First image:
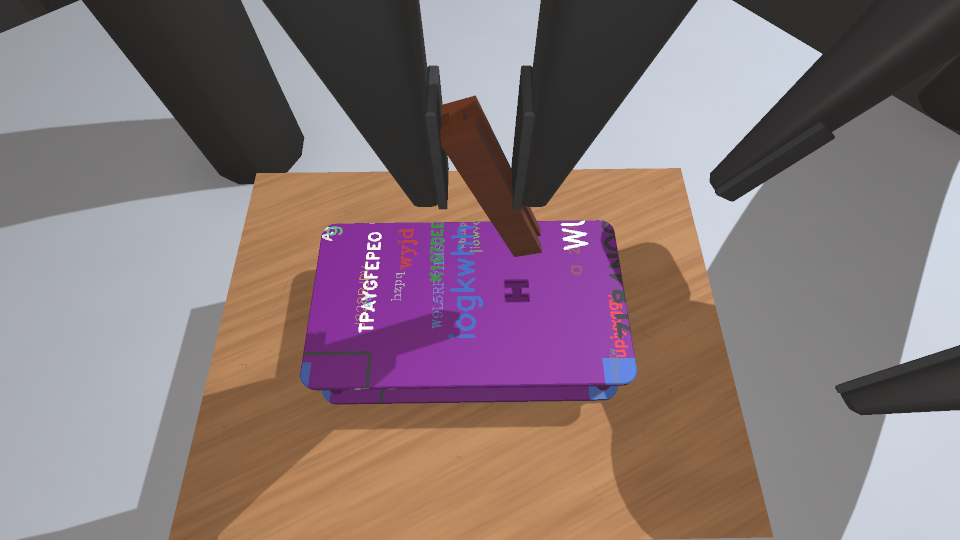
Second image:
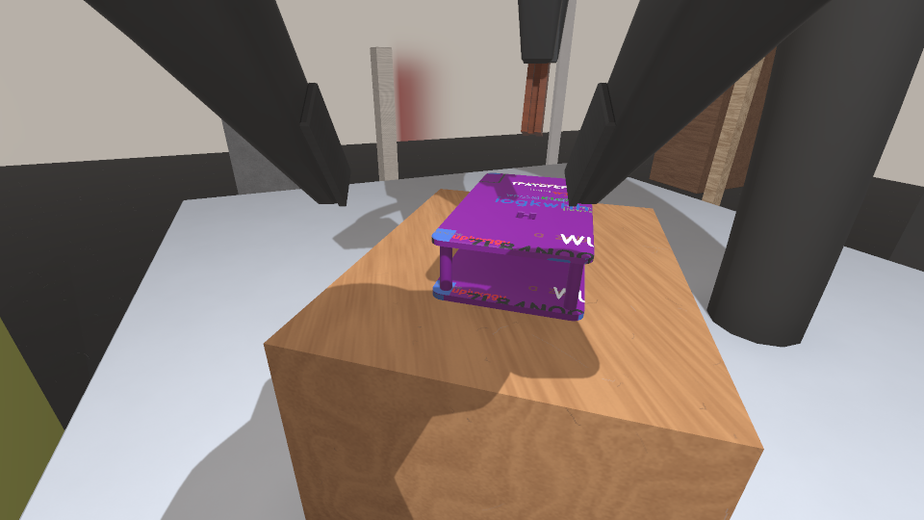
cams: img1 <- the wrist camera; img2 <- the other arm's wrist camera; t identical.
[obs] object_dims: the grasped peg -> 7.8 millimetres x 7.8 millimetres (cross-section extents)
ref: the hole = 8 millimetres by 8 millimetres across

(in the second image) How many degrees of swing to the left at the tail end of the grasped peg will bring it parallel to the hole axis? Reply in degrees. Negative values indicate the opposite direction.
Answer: 1.3
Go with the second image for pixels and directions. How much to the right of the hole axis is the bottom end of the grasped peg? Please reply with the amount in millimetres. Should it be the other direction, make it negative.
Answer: -1
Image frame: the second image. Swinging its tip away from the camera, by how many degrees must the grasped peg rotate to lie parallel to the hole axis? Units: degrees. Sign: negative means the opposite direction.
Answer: 19.9
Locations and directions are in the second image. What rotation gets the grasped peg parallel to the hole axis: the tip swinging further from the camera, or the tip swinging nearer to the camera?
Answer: further
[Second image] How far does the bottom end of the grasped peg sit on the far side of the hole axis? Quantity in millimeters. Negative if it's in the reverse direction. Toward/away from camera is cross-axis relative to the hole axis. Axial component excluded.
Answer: -1
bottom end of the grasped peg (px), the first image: [527, 242]
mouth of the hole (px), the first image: [516, 290]
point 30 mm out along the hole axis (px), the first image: [523, 248]
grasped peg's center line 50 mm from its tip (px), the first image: [459, 122]
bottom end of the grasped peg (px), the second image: [531, 133]
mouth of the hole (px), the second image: [526, 215]
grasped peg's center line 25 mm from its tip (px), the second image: [538, 69]
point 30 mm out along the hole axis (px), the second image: [532, 145]
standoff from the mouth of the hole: 35 mm
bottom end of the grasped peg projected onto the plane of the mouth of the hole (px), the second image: [524, 215]
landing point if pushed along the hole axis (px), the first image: [518, 292]
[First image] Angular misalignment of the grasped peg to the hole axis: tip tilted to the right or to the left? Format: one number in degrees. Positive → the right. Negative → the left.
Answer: 19.3
